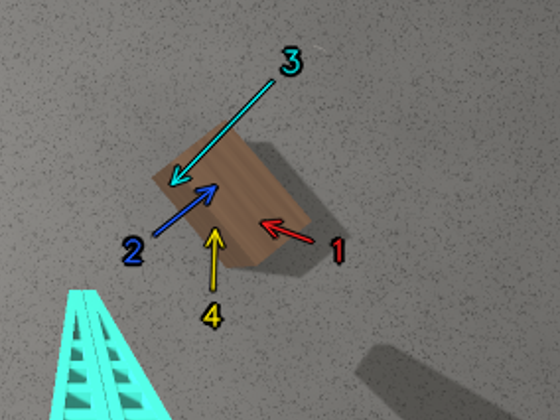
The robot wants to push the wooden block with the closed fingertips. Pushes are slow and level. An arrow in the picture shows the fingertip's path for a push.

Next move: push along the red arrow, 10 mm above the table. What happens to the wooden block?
It slides along with almost no turn.
